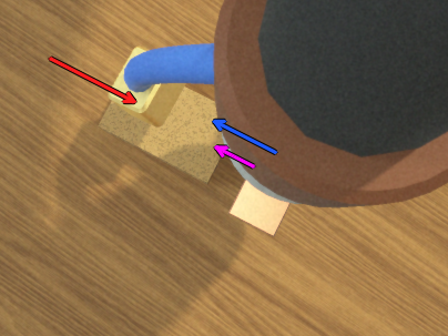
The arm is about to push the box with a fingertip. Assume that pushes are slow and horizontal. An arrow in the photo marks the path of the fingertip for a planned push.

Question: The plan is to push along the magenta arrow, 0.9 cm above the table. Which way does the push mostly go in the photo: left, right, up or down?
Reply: left

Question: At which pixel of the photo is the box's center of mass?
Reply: (171, 123)

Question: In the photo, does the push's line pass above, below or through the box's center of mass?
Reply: Through it

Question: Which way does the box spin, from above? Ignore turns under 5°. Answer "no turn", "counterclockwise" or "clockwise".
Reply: no turn
